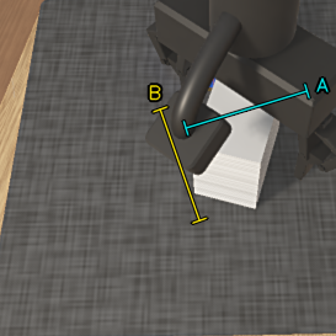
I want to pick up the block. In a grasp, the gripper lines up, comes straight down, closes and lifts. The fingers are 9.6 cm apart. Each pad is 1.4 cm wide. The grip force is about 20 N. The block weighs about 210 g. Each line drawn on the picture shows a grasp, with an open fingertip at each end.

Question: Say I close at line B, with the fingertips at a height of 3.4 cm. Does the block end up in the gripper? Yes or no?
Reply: No
